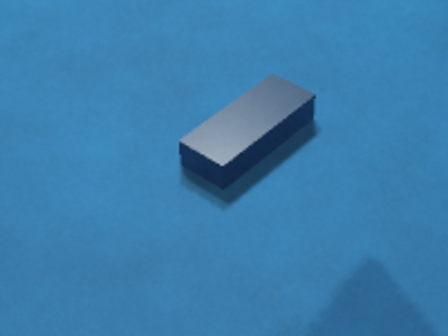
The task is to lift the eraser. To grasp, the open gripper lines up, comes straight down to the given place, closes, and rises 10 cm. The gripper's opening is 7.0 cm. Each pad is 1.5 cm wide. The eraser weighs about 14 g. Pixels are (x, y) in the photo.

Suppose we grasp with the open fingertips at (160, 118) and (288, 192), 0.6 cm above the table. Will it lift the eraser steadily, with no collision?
Yes.
